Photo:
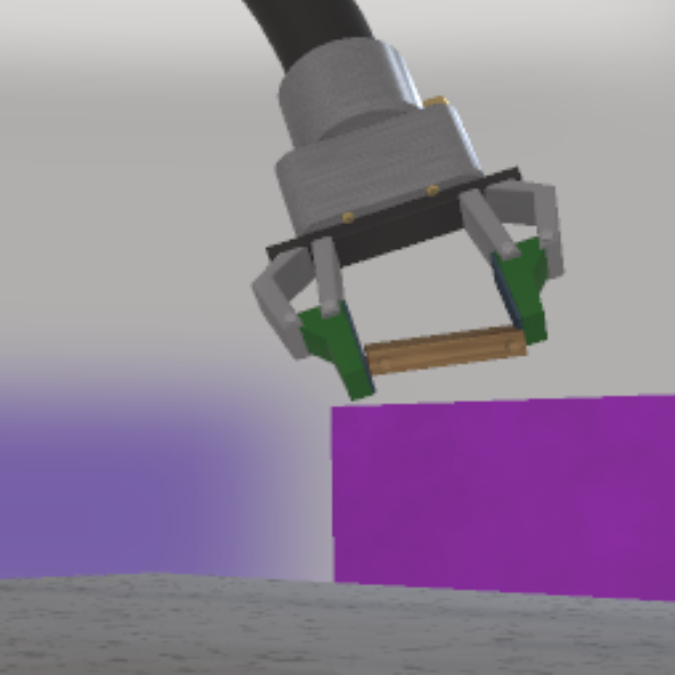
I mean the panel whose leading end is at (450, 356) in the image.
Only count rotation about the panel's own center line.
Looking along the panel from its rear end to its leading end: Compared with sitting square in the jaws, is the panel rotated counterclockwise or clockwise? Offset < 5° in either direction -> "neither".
counterclockwise
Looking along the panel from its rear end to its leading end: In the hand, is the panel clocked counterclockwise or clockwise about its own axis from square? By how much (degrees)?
counterclockwise, 10°
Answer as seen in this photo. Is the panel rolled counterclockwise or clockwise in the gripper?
clockwise
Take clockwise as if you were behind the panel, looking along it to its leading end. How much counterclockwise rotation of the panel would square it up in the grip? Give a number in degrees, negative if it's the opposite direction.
-10
